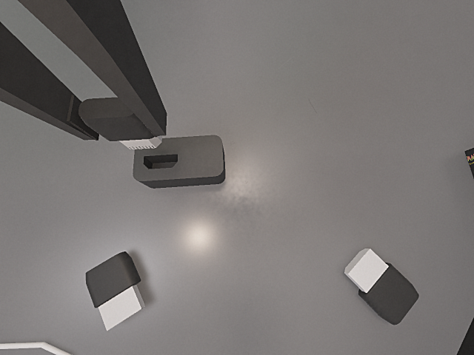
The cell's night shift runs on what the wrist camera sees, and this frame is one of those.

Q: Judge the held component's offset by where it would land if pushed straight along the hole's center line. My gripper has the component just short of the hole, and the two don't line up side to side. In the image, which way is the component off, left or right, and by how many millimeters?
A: Left, 5 mm

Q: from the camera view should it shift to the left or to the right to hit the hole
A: to the right

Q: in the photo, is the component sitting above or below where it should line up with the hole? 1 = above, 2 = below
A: 1
